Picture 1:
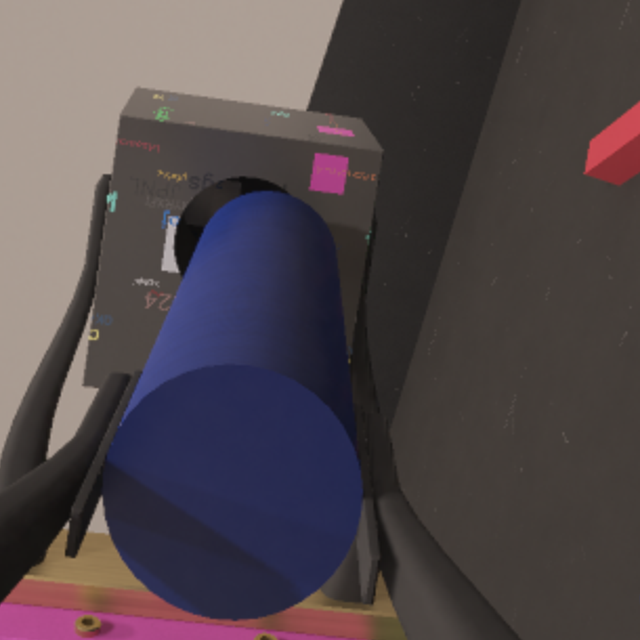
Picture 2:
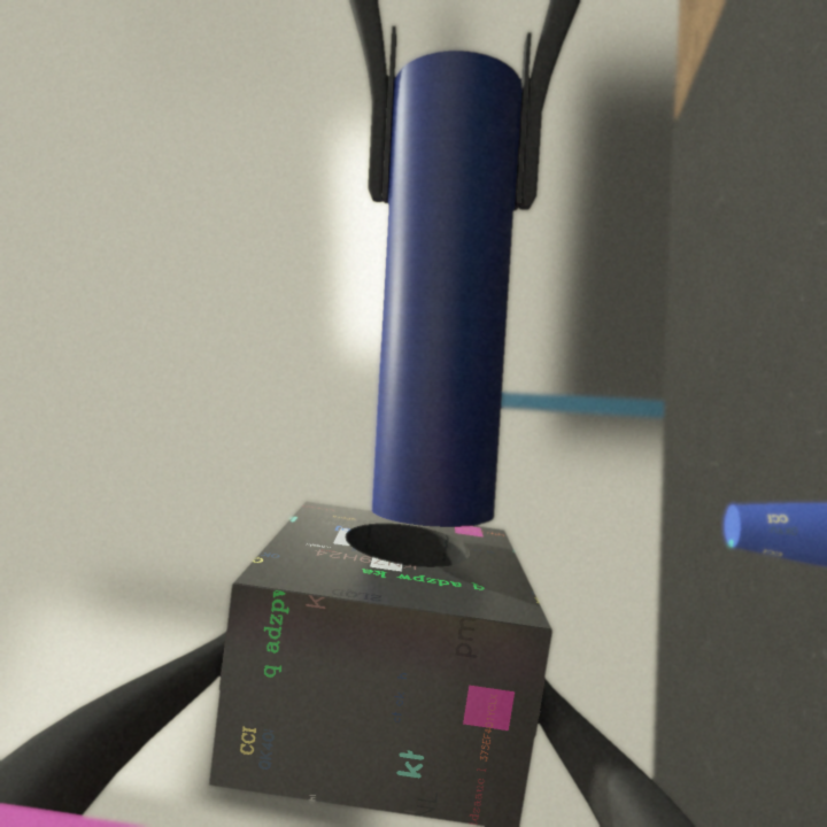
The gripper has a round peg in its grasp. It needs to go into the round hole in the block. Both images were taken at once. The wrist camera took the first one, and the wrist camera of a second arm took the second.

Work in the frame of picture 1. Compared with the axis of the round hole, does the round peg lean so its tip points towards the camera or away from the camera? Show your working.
If it were straight, the round peg would be seen about 18° from end-on
It's seen about 15° from end-on
Its back end leans 18 - 15 = 3° towards the camera, so its tip points away from the camera
=> Away
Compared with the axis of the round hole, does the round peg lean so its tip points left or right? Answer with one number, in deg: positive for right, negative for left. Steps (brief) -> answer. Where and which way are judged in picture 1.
Tip at (267, 260)
50 mm back along its center line: (251, 364)
If it were straight, that would be at (281, 386)
The difference has a component of 27.8 px left
At about 7.85 px/mm, that's 27.8 / 7.85 = 3.5 mm
Its back end leans asin(3.5 / 50) = 4° that way, so its tip points right
=> 4
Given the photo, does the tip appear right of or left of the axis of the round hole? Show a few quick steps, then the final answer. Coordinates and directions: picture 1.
Tip at (267, 260), round hole at (243, 244)
Gap along the axis ≈ 7.1 mm
Pushed straight in, it lands at (265, 248)
Its miss has a component of 21.9 px right
Scale that way ≈ 5.47 px/mm
Offset = 21.9 / 5.47 = 4.0 mm
=> Right
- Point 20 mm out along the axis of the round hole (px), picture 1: (245, 282)
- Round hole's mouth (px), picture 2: (407, 542)
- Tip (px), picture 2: (432, 511)
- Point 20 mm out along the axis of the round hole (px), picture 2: (421, 446)
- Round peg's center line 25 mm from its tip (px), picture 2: (440, 387)
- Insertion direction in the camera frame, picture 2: [-0.14, 0.99, 0.09]
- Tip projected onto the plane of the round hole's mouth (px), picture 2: (427, 545)
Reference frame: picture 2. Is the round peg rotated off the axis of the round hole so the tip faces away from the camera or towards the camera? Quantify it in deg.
3° towards
